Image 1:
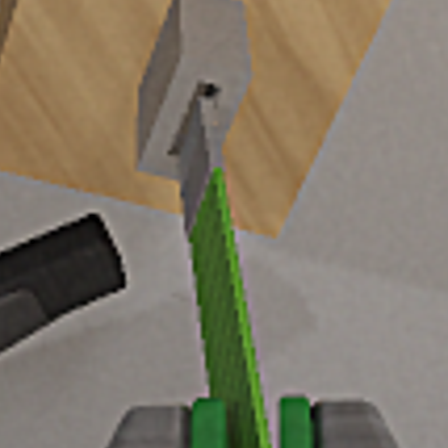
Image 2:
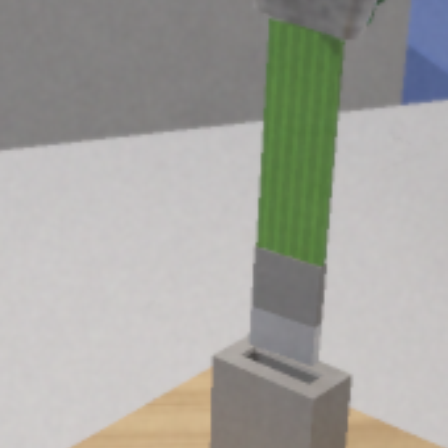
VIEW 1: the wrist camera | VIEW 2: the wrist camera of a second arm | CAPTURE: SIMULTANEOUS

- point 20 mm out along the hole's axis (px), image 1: (201, 277)
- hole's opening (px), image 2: (281, 365)
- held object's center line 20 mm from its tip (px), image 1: (218, 289)
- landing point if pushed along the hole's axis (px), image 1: (194, 124)
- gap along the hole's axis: 1.3 mm
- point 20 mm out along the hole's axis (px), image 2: (292, 167)
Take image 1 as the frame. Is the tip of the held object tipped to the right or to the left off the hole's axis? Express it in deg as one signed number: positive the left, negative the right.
3.2
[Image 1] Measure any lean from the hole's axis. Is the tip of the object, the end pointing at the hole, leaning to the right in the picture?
No
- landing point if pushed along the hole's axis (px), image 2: (282, 364)
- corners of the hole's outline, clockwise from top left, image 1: (198, 84), (218, 89), (188, 161), (169, 156)
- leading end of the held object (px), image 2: (283, 353)
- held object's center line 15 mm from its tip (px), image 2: (294, 203)
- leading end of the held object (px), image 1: (194, 133)
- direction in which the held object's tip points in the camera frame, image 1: [-0.16, -0.57, 0.80]
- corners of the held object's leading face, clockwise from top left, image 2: (248, 344), (255, 340), (318, 362), (311, 366)
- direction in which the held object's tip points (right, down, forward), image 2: [-0.05, 0.83, 0.56]
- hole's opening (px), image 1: (193, 123)
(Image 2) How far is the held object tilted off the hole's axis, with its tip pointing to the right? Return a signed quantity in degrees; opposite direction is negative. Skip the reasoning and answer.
-0.8
